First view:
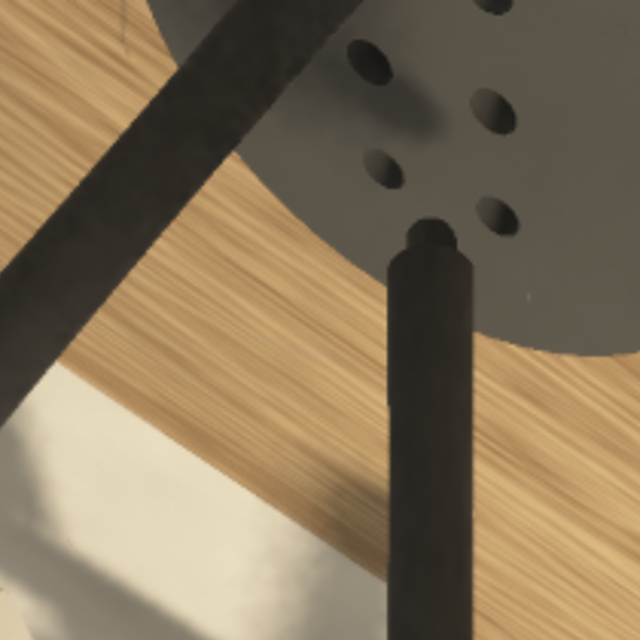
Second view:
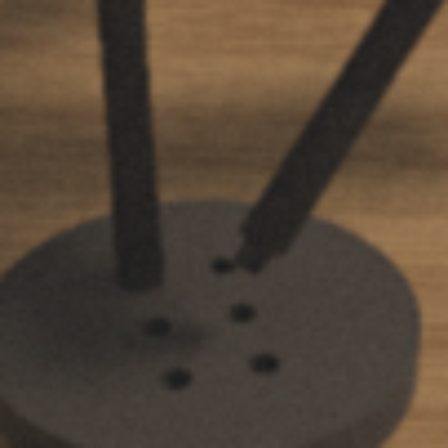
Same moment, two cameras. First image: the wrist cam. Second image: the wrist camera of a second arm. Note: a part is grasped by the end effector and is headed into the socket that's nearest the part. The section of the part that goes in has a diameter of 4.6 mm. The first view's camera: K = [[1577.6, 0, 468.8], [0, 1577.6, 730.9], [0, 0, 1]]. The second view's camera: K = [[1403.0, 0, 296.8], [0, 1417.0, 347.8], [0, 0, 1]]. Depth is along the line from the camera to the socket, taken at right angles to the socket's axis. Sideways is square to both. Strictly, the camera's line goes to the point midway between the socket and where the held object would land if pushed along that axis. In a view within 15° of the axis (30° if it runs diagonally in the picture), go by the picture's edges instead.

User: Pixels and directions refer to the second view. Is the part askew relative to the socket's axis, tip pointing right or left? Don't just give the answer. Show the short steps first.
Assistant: Tip at (246, 266)
30 mm back along its center line: (355, 94)
If it were straight, that would be at (243, 75)
The difference has a component of 113.1 px right
At about 7.45 px/mm, that's 113.1 / 7.45 = 15.2 mm
Its tail end leans asin(15.2 / 30) = 30° that way, so its tip points left
Answer: left

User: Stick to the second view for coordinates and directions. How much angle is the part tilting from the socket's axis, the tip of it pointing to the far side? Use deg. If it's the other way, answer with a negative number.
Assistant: -6

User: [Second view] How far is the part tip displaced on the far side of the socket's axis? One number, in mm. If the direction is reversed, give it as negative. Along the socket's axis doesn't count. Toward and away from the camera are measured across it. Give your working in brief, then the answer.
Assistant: The second view: tip at (246, 266), socket at (241, 312)
The first view: tip at (430, 231), socket at (493, 112)
Let g be the gap along the axis, d the offset away from the second view's camera, and s the offset to the right in the second view
s ≈ 0.9 mm
In the second view it looks 6.7 mm out along the axis: 0.81 g + 0.58 d = 6.7
In the first view it looks 11.2 mm out along the axis: 0.79 g - 0.59 d - 0.16 s = 11.2
Solving: g = 11.3 mm, d = -4.2 mm
Answer: -4.2
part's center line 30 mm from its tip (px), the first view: (430, 523)
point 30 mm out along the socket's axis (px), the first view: (311, 350)
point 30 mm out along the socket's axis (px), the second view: (237, 136)
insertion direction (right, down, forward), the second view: [-0.01, 0.80, 0.60]
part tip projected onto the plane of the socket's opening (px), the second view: (247, 329)
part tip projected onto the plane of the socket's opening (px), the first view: (493, 148)
